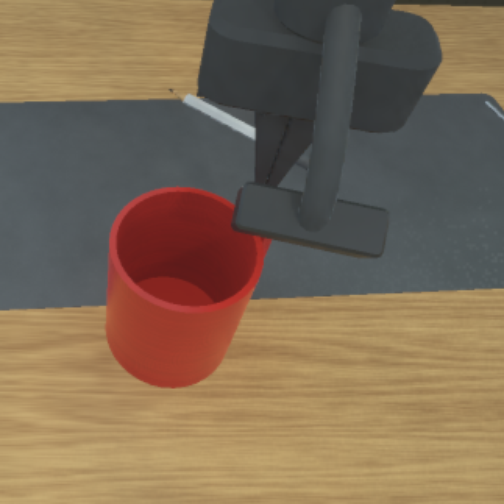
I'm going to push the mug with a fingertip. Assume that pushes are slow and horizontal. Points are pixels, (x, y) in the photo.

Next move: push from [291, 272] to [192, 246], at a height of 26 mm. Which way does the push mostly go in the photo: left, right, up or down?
left

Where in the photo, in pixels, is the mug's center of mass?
[182, 292]

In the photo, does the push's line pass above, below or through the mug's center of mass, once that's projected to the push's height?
Above it

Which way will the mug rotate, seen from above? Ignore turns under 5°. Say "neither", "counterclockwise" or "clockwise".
counterclockwise
